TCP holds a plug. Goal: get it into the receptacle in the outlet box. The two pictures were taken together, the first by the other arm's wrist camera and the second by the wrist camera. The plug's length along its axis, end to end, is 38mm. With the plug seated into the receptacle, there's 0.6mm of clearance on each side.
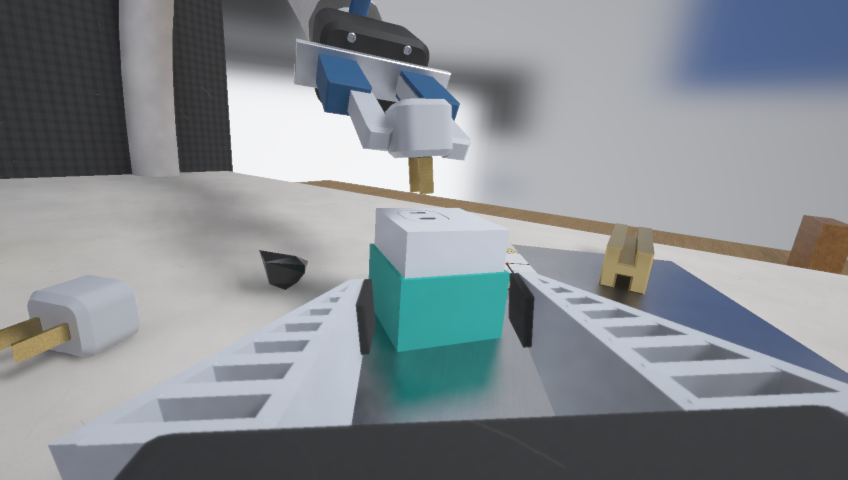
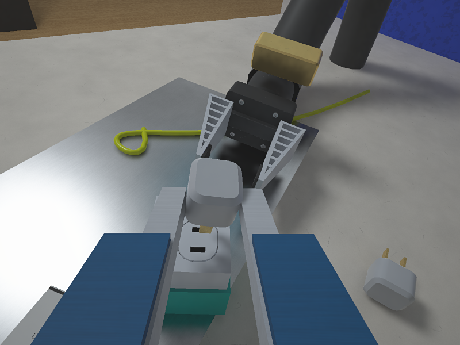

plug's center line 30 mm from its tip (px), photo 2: (214, 188)
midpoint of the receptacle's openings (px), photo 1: (422, 215)
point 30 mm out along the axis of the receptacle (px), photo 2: (201, 204)
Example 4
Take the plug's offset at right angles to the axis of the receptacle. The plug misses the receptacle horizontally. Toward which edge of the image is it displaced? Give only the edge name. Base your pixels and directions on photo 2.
right
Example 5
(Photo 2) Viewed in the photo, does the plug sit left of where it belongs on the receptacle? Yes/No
No
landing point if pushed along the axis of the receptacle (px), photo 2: (204, 233)
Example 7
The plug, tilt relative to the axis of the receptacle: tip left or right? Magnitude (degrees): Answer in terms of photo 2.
left, 5.3°
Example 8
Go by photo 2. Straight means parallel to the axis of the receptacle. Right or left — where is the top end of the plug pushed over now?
It is pushed over to the right.
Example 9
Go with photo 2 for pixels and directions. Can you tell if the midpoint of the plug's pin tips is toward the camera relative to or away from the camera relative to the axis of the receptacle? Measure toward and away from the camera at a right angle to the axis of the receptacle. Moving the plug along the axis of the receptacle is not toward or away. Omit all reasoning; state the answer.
away
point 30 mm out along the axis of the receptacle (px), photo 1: (427, 149)
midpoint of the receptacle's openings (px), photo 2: (198, 239)
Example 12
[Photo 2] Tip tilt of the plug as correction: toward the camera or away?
As correction, the tip should be tilted 5.1° toward the camera.
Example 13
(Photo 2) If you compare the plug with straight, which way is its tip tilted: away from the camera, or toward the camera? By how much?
Away from the camera, 5.1 degrees
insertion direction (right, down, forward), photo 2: [-0.12, 0.73, 0.67]
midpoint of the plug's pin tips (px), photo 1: (421, 193)
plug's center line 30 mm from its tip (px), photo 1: (418, 123)
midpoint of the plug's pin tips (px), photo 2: (205, 221)
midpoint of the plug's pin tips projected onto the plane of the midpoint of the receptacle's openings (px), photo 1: (419, 217)
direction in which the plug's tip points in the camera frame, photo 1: [0.05, 0.97, 0.23]
